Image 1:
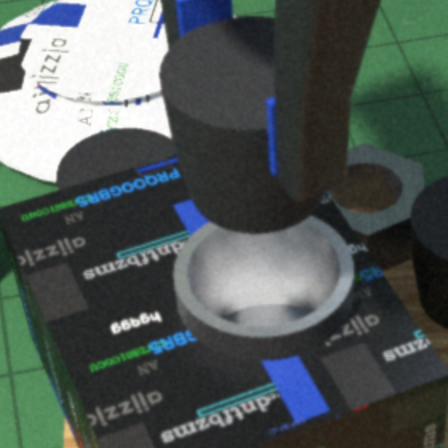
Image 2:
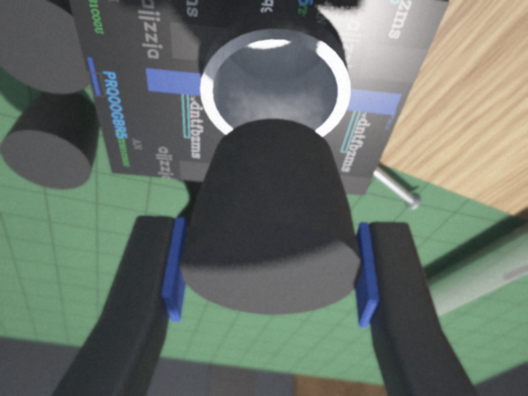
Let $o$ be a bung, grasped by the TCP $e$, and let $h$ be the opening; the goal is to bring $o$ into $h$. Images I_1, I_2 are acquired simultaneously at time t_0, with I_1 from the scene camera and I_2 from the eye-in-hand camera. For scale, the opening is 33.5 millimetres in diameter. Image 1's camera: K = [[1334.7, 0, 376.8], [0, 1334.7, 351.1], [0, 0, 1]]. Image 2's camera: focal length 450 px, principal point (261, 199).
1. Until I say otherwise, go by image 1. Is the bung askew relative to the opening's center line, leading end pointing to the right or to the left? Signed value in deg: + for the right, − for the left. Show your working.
Leading end at (258, 186)
20 mm back along its center line: (253, 109)
If it were straight, that would be at (252, 110)
The difference has a component of 0.4 px to the right
At about 5.18 px/mm, that's 0.4 / 5.18 = 0.1 mm
Its tail end leans asin(0.1 / 20) = 0° that way
=> 0

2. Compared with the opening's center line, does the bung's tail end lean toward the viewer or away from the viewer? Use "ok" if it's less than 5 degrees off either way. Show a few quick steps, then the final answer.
If it were straight, the bung would be seen about 48° from end-on
It's seen about 48° from end-on
Its tail end leans 48 - 48 = 0°
=> ok
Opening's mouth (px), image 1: (264, 269)
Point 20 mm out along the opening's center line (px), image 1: (259, 202)
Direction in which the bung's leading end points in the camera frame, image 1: [-0.02, 0.65, 0.76]
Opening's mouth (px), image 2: (275, 96)
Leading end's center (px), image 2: (273, 164)
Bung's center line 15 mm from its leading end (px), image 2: (271, 215)
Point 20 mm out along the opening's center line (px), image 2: (273, 150)
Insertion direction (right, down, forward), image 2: [0.03, -0.78, 0.62]
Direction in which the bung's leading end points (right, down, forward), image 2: [0.04, -0.78, 0.63]
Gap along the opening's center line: 24.3 mm
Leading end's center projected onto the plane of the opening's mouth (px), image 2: (274, 97)
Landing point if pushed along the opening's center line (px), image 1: (263, 269)
